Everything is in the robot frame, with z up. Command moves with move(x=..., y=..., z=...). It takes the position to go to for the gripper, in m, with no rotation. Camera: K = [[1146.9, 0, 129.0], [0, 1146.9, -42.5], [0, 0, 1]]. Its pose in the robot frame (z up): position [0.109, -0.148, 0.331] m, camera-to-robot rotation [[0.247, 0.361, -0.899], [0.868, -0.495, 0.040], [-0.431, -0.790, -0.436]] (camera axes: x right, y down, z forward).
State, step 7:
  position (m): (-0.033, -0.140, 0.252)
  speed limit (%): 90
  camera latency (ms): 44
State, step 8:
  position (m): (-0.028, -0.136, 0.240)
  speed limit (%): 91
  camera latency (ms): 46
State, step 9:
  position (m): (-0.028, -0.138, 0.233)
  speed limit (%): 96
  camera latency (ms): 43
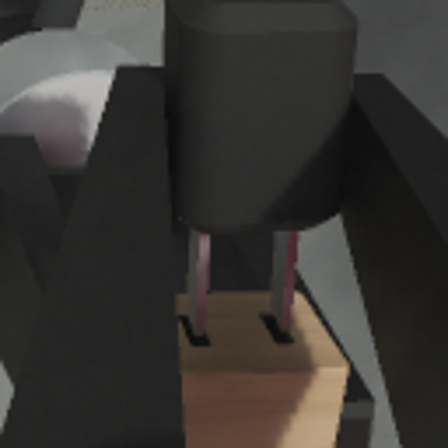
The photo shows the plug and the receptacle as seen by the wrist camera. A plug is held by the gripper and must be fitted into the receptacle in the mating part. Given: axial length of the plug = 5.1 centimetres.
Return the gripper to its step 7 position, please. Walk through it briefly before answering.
Now at (-0.028, -0.138, 0.233)
Move by (-0.005, -0.002, 0.019)
x: -0.028 - 0.005 = -0.033
y: -0.138 - 0.002 = -0.140
z: 0.233 + 0.019 = 0.252
Final answer: move(x=-0.033, y=-0.140, z=0.252)
